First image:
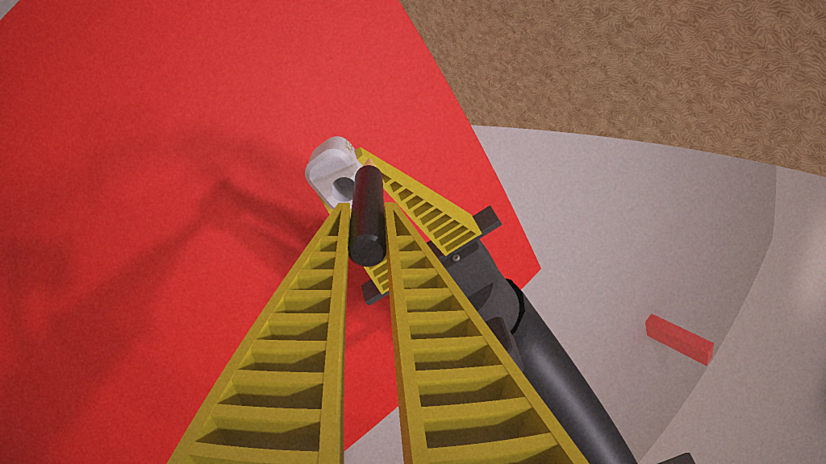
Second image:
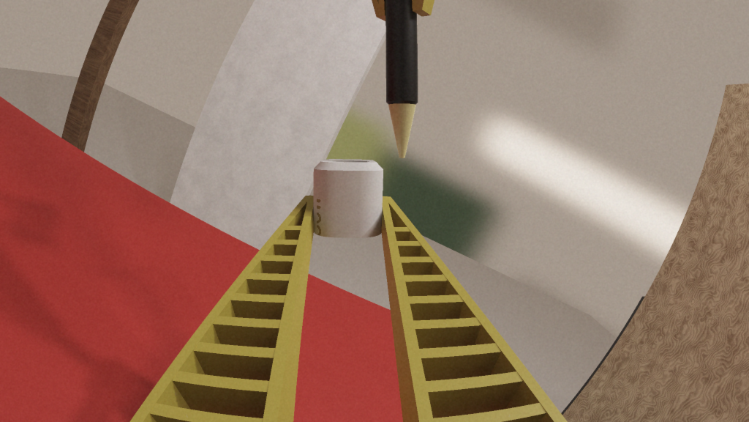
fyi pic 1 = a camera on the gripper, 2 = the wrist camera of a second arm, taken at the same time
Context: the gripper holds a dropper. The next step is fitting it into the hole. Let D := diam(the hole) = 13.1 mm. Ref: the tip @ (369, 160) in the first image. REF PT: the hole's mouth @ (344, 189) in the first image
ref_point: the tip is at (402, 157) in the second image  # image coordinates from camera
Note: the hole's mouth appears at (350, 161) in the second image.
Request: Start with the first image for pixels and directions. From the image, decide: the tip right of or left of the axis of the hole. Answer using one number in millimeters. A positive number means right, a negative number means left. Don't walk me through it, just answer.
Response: +11

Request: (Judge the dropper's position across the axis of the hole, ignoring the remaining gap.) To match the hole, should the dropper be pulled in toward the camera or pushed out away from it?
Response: Pushed out

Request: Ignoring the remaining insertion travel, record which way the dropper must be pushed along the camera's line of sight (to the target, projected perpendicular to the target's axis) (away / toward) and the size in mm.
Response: Away, 16 mm

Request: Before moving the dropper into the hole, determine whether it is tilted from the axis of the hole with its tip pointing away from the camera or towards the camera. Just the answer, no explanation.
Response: Towards
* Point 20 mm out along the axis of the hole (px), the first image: (341, 207)
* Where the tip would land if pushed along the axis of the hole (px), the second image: (401, 161)
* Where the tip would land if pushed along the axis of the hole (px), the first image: (369, 159)
